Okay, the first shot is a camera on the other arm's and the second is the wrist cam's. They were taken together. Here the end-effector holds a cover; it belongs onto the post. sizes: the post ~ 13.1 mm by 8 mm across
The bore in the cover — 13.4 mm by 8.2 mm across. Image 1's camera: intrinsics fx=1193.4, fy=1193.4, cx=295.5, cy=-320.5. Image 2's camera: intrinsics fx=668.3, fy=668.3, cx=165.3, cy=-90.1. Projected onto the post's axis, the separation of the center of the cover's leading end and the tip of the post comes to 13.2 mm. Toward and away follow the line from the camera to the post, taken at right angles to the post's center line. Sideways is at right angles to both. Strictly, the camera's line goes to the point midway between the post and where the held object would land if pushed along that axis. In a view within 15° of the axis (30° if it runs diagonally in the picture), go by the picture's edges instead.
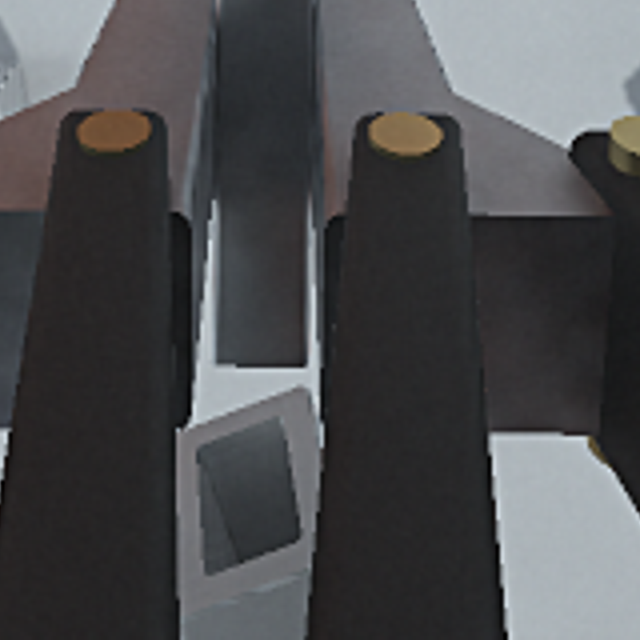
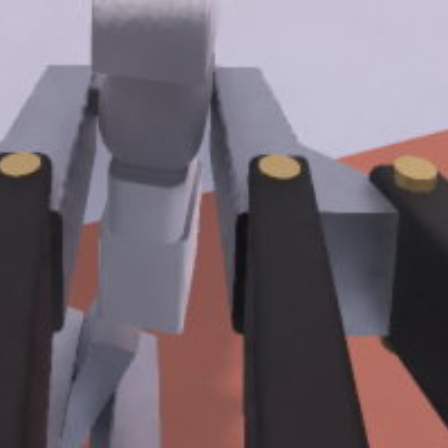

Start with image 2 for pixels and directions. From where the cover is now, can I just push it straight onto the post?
Not yet. Tilt the cover's tail end 20 degrees right and 3 degrees toward the camera, pivoting on its leading end. Roll it 6 degrees counterclockwise, as seen from its tail end. Move the cover 1.7 mm left and 1.9 mm away from the camera. Then slide it straight on.

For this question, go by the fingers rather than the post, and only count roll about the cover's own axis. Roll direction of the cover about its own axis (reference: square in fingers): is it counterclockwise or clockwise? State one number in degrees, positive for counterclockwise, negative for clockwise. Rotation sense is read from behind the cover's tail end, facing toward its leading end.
-10
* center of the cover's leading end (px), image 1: [246, 490]
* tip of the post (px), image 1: [261, 321]
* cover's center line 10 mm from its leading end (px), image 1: [281, 585]
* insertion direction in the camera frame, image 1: [0.02, -1.00, -0.03]
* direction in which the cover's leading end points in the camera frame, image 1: [-0.29, -0.94, -0.18]
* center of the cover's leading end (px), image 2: [149, 281]
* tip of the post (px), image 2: [122, 310]
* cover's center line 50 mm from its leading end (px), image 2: [163, 15]
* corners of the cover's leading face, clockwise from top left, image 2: [123, 233], [197, 246], [181, 337], [95, 320]
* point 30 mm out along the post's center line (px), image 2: [179, 204]
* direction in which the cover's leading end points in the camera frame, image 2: [-0.05, 0.96, 0.29]
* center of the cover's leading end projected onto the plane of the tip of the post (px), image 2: [125, 324]
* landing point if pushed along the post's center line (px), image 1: [248, 336]
